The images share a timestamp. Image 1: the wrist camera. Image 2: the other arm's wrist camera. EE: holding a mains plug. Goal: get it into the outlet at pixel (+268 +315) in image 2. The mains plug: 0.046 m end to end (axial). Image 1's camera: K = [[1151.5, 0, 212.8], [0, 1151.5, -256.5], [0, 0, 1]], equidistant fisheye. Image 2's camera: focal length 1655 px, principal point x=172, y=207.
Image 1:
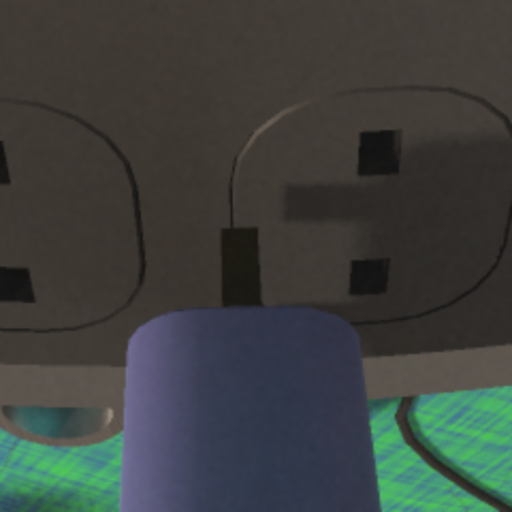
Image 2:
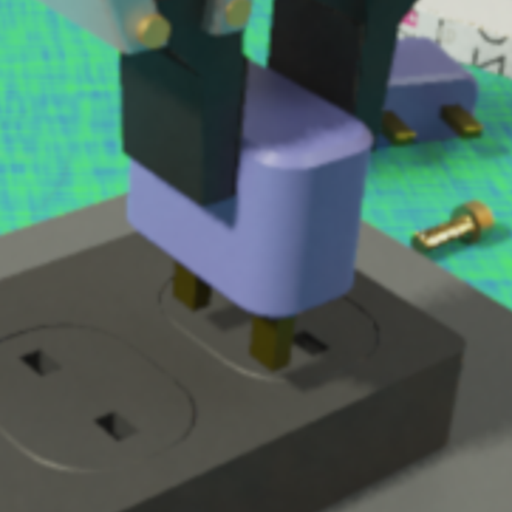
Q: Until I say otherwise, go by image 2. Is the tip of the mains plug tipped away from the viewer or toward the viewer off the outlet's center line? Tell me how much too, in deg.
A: Toward, 0.2°
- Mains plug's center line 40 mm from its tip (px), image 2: x=248, y=129
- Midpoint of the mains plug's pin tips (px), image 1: x=237, y=303
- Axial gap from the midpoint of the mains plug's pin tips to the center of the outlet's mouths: 6.3 mm
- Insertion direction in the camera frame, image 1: [-0.01, -0.40, 0.92]
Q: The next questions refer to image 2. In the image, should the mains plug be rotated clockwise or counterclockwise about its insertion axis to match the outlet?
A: counterclockwise
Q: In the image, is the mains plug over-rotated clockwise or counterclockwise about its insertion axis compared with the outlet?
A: clockwise
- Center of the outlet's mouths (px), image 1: x=374, y=218
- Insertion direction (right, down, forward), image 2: [-0.06, 0.87, 0.49]
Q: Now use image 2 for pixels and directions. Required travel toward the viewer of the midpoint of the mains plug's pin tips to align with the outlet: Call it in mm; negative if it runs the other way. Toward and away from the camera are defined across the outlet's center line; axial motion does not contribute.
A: -16.5
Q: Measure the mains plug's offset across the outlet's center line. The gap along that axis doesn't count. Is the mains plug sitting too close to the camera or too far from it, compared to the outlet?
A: Too close
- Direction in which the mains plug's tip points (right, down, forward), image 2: [-0.06, 0.87, 0.49]
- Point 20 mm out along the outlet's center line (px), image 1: x=395, y=353
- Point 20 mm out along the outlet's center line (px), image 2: x=278, y=222
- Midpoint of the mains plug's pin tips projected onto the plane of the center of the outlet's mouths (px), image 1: x=235, y=263
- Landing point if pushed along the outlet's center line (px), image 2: x=226, y=361
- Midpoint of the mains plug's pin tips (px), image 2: x=229, y=332
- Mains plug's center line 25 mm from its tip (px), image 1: x=243, y=483
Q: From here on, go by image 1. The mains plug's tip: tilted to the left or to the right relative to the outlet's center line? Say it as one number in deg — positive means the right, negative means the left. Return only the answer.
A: -0.1
